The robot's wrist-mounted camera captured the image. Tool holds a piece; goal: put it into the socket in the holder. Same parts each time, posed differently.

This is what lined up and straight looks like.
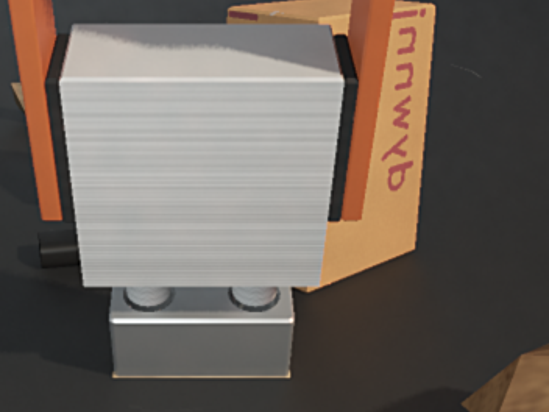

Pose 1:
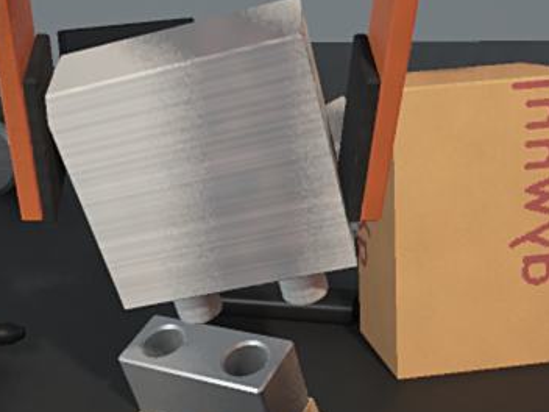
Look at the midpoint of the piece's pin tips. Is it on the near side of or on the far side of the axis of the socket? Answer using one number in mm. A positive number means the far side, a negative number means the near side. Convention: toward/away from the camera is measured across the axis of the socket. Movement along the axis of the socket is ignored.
-5
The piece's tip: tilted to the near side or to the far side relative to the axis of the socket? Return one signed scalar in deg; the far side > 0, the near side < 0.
0
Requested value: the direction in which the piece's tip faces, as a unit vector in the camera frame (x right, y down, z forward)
[0.28, 0.82, 0.50]
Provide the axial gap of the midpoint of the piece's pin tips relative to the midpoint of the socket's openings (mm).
10 mm

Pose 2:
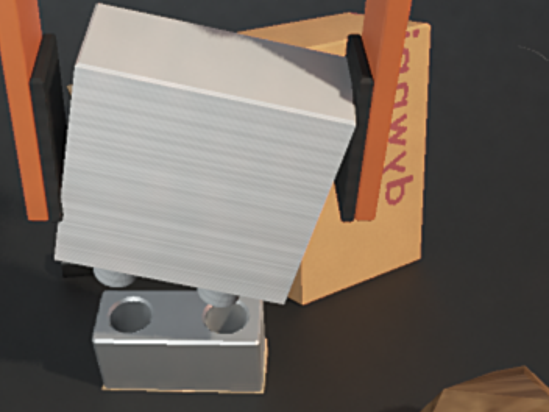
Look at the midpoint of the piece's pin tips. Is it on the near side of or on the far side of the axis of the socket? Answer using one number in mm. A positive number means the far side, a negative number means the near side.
-4
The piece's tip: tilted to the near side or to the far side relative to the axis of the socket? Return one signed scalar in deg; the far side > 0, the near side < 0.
+5
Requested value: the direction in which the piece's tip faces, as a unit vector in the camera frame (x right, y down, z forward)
[-0.19, 0.69, 0.70]
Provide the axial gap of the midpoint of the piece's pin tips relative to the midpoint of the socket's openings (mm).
13 mm

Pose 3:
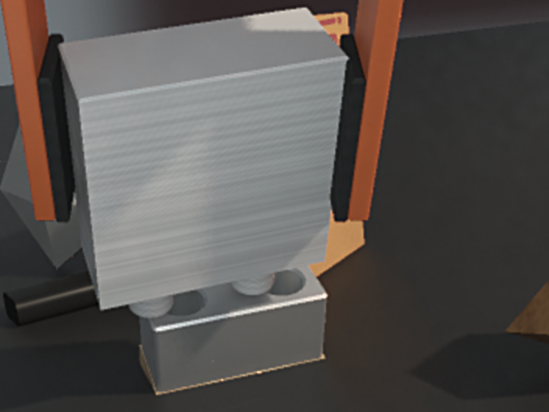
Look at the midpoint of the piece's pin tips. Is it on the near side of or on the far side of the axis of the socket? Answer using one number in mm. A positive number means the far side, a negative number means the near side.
-2
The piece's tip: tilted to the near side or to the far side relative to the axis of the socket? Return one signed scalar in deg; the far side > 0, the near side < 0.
+7
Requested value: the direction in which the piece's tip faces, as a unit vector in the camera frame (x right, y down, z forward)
[0.00, 0.76, 0.65]
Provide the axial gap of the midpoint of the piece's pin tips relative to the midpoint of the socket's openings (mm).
1 mm

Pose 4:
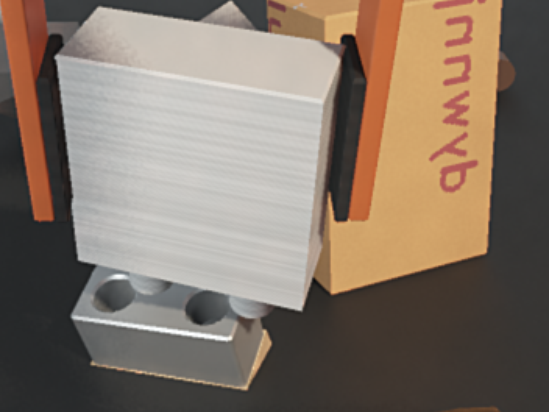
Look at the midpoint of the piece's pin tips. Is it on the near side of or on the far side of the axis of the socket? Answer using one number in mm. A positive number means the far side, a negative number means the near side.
-5
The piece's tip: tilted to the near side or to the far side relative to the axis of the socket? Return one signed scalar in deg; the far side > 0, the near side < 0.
-1
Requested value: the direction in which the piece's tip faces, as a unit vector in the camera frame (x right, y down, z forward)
[0.00, 0.76, 0.65]
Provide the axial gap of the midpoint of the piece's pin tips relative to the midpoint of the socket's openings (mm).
3 mm

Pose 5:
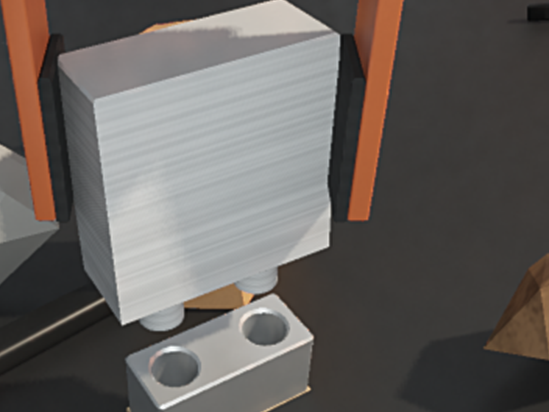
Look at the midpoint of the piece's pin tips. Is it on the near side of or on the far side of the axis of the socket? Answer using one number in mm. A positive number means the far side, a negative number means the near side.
+4
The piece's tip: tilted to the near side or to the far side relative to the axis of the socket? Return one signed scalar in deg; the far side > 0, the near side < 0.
-4
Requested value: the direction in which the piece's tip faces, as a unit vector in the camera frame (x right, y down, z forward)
[0.04, 0.81, 0.59]
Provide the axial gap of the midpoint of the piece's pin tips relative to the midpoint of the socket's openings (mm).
8 mm

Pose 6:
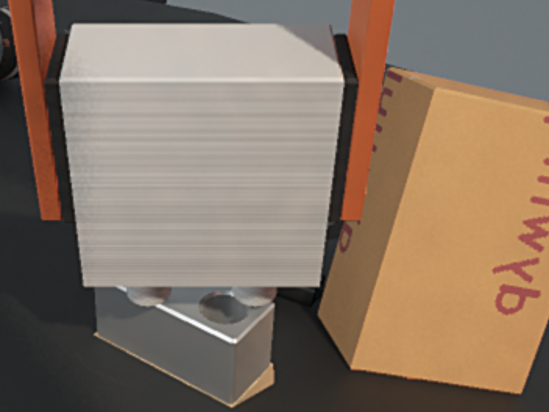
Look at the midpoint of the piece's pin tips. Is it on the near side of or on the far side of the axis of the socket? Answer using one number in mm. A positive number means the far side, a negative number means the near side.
-3
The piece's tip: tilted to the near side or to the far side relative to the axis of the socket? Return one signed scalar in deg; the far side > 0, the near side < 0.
+7
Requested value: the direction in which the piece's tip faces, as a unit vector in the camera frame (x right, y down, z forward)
[0.00, 0.76, 0.65]
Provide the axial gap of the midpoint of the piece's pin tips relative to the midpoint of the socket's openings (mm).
1 mm

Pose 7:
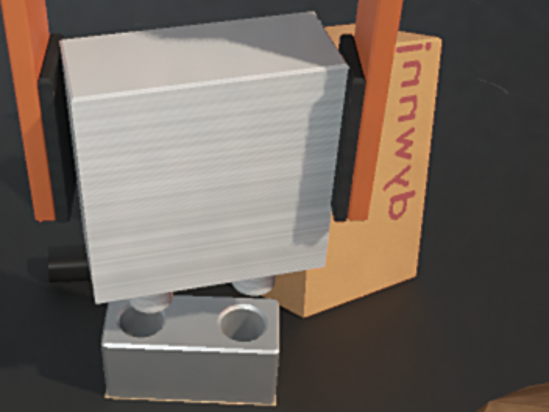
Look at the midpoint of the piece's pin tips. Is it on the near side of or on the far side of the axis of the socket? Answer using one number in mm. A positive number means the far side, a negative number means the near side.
0
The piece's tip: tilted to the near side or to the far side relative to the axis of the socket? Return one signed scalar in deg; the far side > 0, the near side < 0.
+1
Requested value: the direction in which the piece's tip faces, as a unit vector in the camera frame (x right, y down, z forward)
[0.00, 0.75, 0.67]
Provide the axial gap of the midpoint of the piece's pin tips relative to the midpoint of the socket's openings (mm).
8 mm
